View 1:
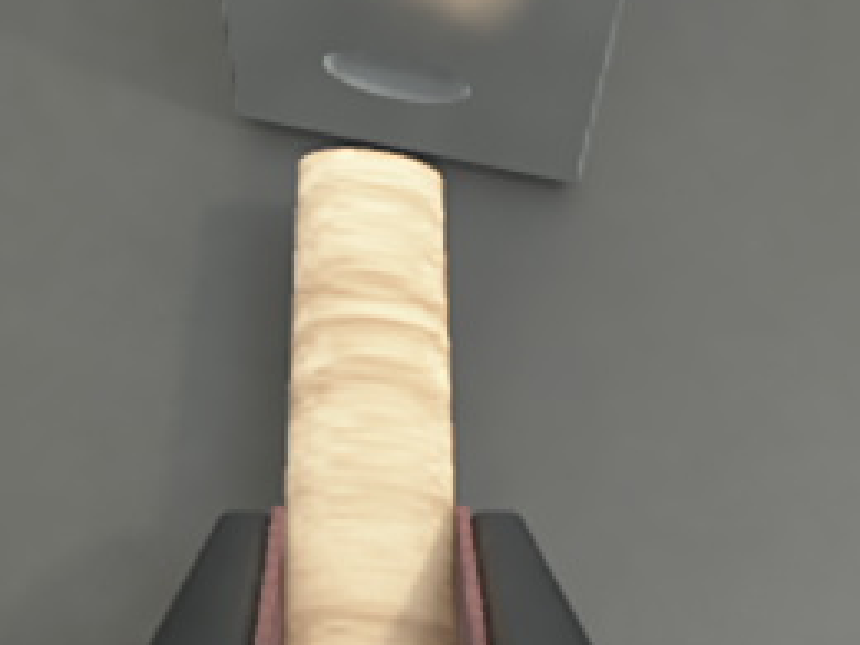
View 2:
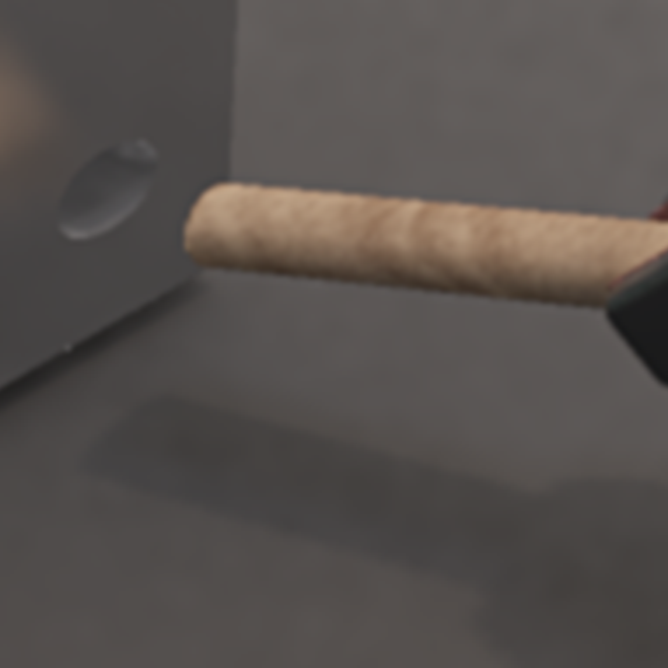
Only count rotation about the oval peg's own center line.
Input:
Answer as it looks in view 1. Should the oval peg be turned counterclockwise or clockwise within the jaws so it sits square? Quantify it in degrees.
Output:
counterclockwise, 14°
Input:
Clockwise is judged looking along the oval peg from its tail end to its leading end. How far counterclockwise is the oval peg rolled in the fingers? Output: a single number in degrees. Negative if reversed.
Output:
-14
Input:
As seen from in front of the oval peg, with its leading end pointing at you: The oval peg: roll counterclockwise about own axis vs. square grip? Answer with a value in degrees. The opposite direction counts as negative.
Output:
14
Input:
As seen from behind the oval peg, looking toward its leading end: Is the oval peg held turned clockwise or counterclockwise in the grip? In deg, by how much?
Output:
clockwise, 14°
